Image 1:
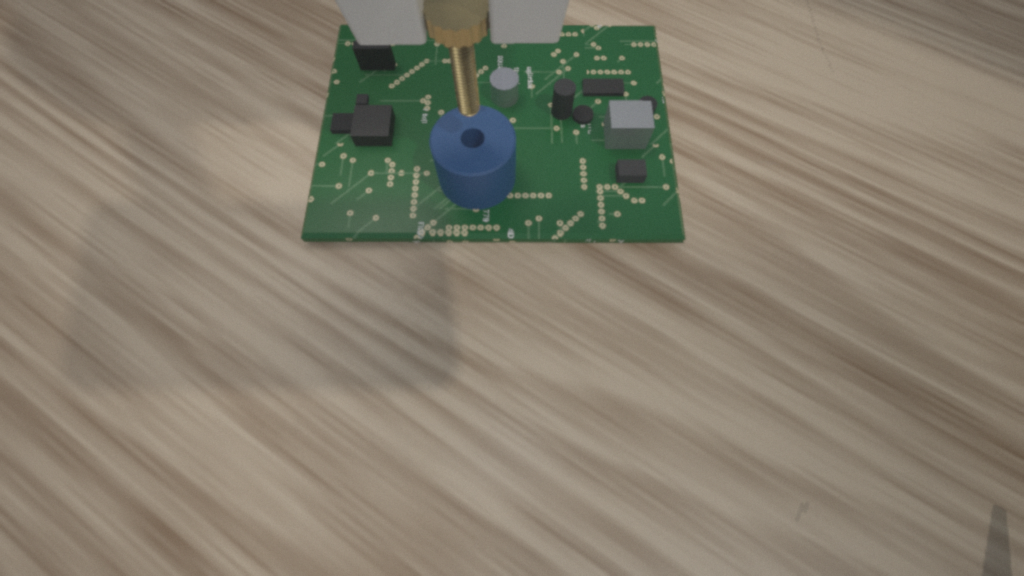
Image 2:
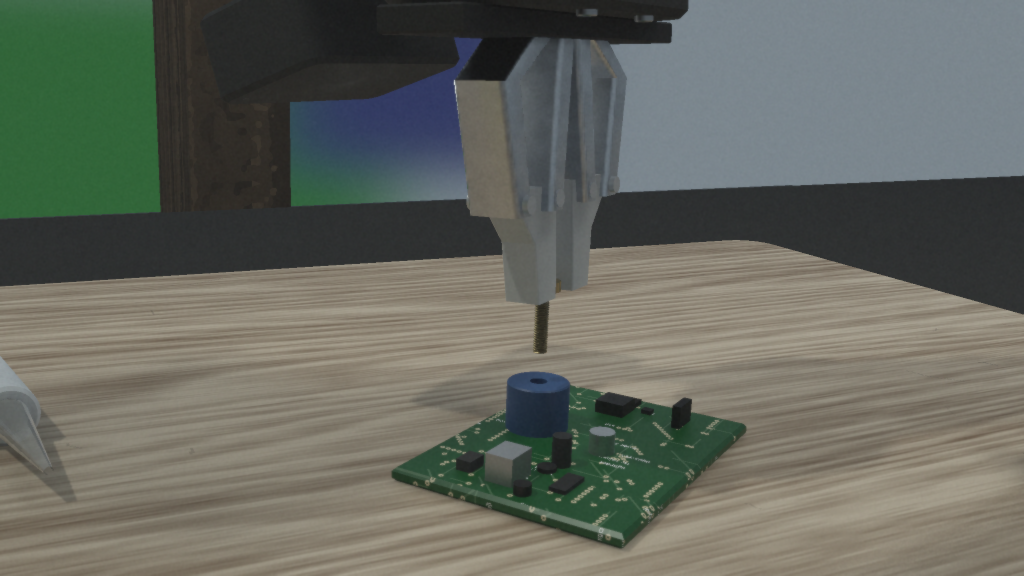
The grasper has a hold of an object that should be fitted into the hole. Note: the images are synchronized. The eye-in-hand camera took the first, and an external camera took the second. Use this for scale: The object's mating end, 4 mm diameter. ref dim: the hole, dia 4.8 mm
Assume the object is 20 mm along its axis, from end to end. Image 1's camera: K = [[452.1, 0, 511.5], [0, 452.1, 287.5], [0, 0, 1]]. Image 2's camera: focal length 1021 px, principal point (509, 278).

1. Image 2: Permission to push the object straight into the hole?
Yes. It's lined up and straight, so push it straight in.
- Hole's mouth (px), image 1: (472, 138)
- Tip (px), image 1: (468, 108)
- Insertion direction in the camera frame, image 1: [0.00, 0.35, 0.94]
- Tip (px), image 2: (539, 352)
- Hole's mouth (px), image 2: (538, 381)
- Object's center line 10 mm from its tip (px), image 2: (541, 316)
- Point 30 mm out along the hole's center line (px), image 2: (543, 273)
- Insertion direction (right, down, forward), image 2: [-0.04, 0.97, 0.22]
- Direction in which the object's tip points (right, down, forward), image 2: [-0.04, 0.97, 0.22]
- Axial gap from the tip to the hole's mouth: 8 mm
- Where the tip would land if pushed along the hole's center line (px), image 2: (538, 381)
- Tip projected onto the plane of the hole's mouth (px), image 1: (472, 138)
